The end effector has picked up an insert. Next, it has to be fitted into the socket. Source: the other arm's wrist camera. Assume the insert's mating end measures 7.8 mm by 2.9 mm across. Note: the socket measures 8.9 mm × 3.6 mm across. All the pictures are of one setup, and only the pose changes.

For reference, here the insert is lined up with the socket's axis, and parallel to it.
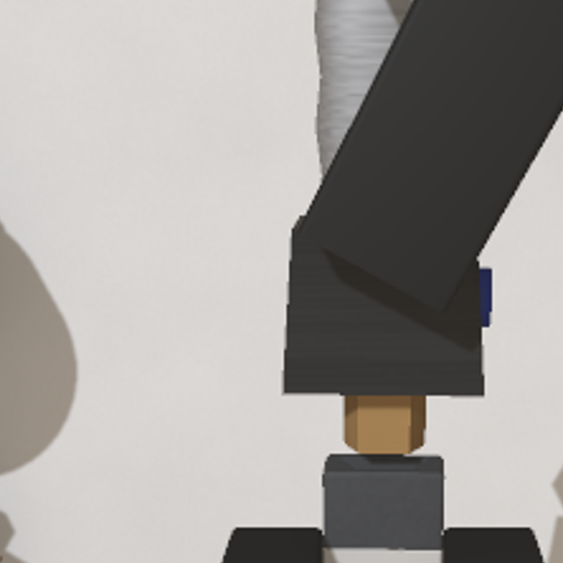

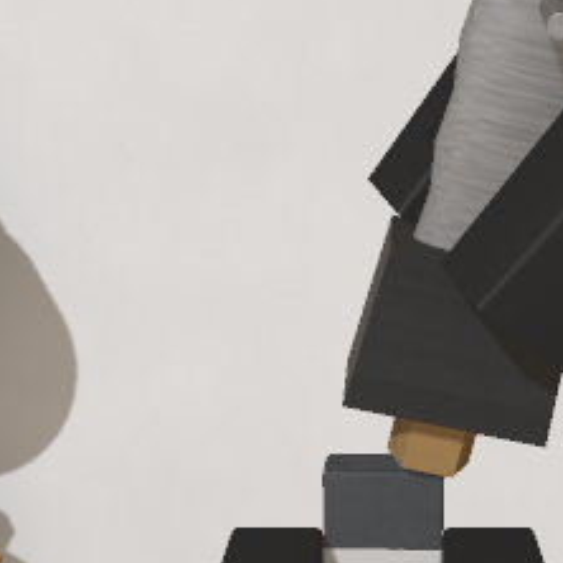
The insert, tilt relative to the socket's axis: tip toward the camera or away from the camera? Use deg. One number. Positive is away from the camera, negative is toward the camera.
10
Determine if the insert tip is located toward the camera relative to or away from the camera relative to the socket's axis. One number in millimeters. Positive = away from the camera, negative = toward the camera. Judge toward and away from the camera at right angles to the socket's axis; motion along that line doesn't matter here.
-3
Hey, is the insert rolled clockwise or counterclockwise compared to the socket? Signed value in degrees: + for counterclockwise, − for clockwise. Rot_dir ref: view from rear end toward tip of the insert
1
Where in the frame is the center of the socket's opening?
(384, 462)
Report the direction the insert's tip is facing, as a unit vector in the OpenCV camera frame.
[-0.21, 0.81, 0.55]

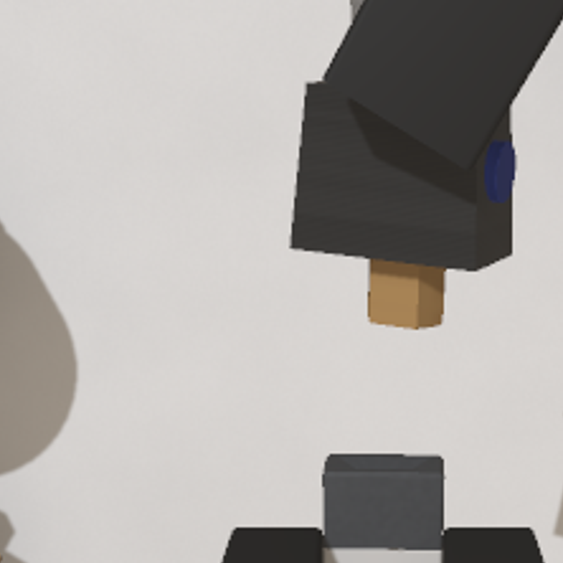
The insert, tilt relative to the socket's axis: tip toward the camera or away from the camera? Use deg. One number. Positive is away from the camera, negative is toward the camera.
1
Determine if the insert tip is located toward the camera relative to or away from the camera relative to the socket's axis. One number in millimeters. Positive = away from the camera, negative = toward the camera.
4
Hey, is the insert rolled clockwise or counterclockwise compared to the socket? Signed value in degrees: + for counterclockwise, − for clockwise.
-23
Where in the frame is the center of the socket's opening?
(384, 462)
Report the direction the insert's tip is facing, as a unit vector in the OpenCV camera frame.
[-0.04, 0.91, 0.41]

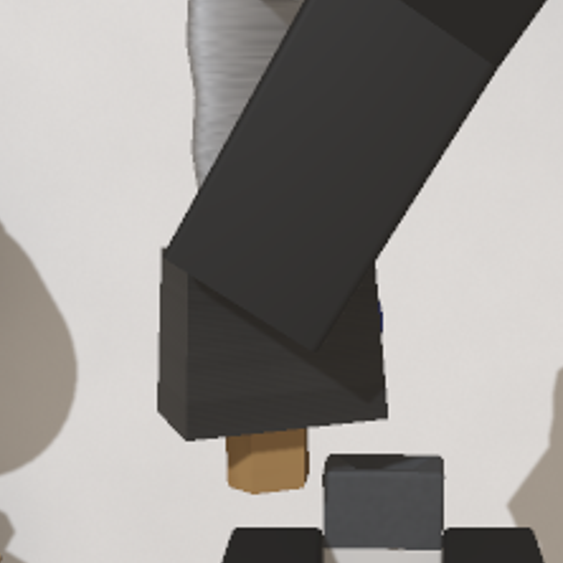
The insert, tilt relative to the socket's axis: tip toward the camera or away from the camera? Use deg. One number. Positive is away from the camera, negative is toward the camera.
0
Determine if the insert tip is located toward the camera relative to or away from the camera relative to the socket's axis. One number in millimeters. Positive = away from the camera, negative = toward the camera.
-7
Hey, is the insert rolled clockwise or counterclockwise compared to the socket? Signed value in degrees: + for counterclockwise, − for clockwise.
24
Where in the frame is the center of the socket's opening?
(384, 462)
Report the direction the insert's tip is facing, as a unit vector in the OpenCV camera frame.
[0.00, 0.92, 0.39]

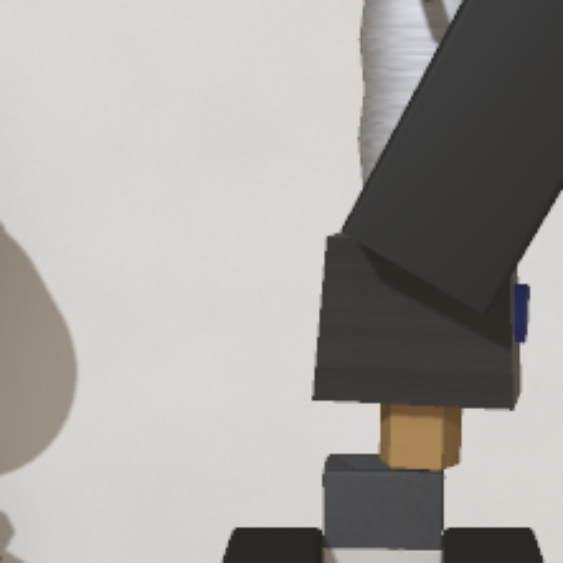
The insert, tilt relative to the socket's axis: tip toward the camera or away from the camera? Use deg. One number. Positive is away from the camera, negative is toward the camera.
-5
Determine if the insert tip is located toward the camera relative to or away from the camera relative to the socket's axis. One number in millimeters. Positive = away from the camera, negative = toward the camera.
-2
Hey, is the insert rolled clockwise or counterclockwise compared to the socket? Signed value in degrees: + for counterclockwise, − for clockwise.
-8
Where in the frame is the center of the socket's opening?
(384, 462)
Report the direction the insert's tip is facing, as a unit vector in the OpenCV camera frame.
[-0.02, 0.95, 0.31]
